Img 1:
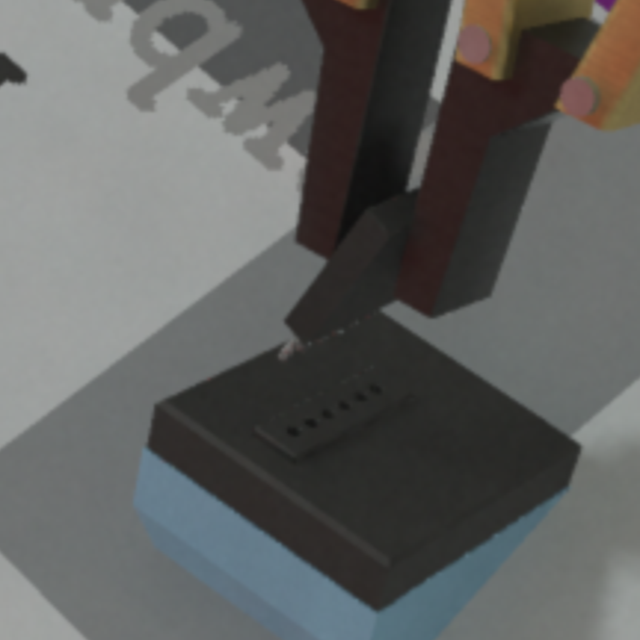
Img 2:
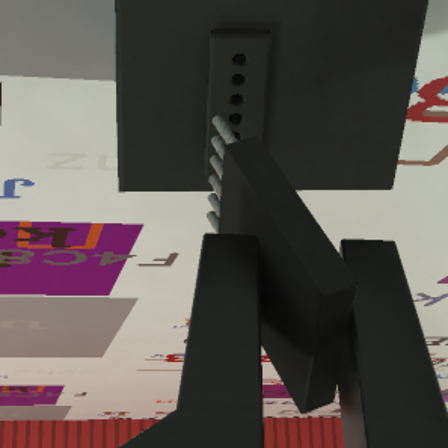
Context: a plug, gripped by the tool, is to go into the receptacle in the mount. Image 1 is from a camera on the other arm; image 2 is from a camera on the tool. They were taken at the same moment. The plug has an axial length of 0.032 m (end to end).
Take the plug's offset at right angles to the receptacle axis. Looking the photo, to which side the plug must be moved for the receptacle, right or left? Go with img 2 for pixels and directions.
Right

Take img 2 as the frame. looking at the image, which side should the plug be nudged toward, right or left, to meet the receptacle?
right

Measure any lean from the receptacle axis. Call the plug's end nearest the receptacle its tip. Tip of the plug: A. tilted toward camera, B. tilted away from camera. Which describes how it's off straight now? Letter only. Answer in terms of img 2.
A

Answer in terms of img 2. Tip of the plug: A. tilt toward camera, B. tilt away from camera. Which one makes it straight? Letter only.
B

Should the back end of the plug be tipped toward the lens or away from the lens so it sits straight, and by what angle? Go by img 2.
Toward the lens, 4°

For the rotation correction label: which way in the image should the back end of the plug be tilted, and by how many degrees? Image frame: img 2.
Left, 21°

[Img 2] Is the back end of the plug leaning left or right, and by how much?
Right, 21°

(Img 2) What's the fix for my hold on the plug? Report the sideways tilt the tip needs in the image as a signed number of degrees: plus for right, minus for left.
21°
